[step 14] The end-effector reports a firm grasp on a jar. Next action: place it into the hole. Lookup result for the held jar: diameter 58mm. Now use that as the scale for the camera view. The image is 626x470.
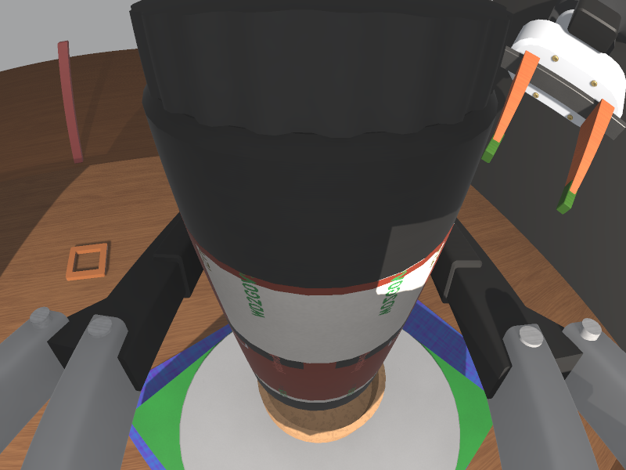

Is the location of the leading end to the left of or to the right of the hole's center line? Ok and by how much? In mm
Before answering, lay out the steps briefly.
Leading end at (315, 347), hole at (322, 375)
Gap along the axis ≈ 44.1 mm
Pushed straight in, it lands at (310, 375)
Its miss has a component of 11.6 px to the left
Scale that way ≈ 1.8 px/mm
Offset = 11.6 / 1.8 = 6.4 mm
Answer: Left, 6.4 mm
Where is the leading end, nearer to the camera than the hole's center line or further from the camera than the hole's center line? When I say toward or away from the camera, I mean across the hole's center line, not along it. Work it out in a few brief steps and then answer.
Leading end at (315, 347), hole at (322, 375)
Gap along the axis ≈ 44.1 mm
Pushed straight in, it lands at (310, 375)
Its miss has a component of 2.4 px nearer to the camera
Scale that way ≈ 1.68 px/mm
Offset = 2.4 / 1.68 = 1.4 mm
Answer: Nearer
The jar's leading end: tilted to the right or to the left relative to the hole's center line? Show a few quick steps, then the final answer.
Leading end at (315, 347)
50 mm back along its center line: (316, 289)
If it were straight, that would be at (324, 290)
The difference has a component of 8.0 px to the left
At about 3.2 px/mm, that's 8.0 / 3.2 = 2.5 mm
Its rear end leans asin(2.5 / 50) = 3° that way, so its leading end points to the right
Answer: Right
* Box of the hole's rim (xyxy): [265, 324, 378, 430]
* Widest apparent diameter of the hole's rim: 114 px
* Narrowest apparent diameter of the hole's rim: 106 px
